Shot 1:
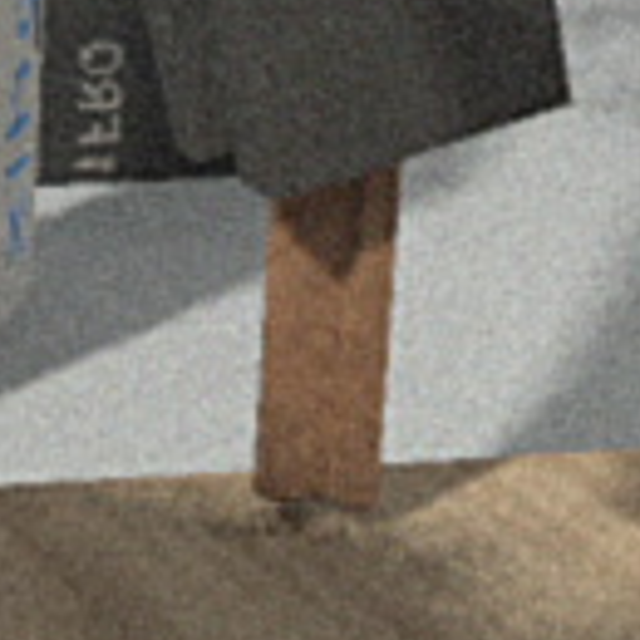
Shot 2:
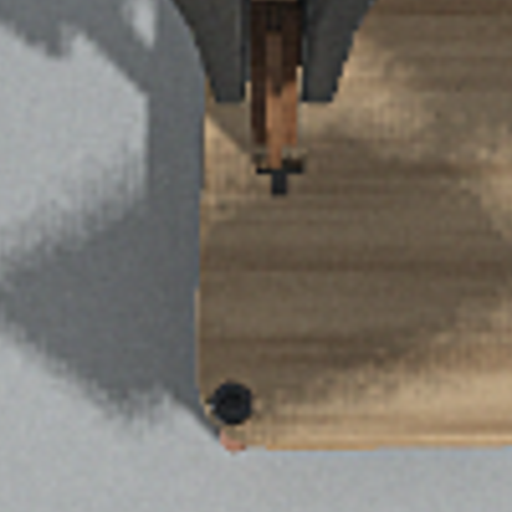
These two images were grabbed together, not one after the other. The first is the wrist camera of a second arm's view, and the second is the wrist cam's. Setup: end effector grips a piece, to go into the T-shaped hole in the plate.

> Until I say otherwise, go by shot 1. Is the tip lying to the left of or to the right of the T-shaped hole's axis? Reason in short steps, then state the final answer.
Tip at (306, 497), T-shaped hole at (268, 526)
Gap along the axis ≈ 1.6 mm
Pushed straight in, it lands at (305, 520)
Its miss has a component of 36.7 px right
Scale that way ≈ 14.89 px/mm
Offset = 36.7 / 14.89 = 2.5 mm
=> right
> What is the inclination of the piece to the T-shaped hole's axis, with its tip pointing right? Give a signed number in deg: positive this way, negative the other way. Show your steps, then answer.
Tip at (306, 497)
20 mm back along its center line: (325, 217)
If it were straight, that would be at (325, 217)
The difference has a component of 0.0 px right
At about 15.24 px/mm, that's 0.0 / 15.24 = 0.0 mm
Its upper end leans asin(0.0 / 20) = 0° that way
=> 0
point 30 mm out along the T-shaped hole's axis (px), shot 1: (294, 100)
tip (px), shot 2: (274, 153)
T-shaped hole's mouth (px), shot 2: (280, 174)
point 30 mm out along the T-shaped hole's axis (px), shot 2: (280, 58)
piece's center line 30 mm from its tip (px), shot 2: (274, 34)
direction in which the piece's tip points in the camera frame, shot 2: [0.01, 0.50, 0.86]
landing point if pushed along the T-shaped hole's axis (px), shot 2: (274, 159)
